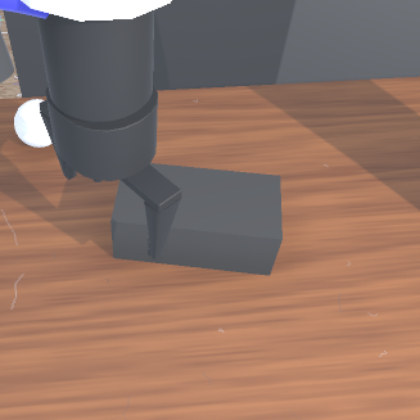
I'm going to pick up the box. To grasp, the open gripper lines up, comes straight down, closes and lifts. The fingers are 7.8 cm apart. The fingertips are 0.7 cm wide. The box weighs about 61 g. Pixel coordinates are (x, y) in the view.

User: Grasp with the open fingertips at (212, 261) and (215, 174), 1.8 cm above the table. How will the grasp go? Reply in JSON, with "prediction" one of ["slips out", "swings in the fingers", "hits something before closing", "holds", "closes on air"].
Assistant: {"prediction": "holds"}
